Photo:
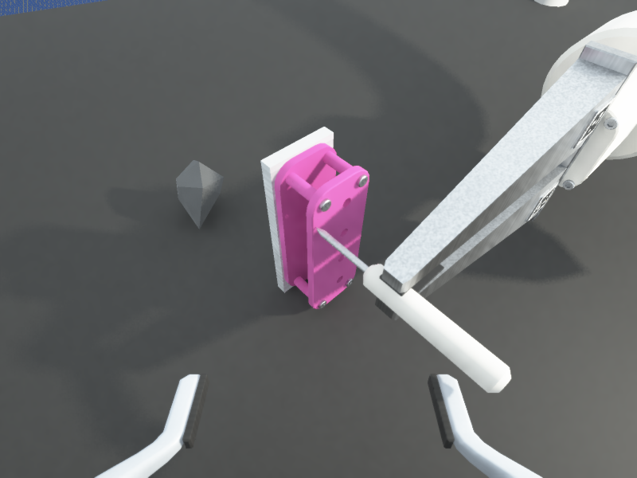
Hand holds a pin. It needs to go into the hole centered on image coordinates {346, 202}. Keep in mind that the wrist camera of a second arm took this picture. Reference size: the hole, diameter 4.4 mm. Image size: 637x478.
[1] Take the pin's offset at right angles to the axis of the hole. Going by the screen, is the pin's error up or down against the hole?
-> The error is down on the screen.
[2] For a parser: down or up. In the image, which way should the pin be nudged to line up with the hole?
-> up
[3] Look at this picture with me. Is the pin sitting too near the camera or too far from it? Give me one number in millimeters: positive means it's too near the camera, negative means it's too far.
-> +7 mm
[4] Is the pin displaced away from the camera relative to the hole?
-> No
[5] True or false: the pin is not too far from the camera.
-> True
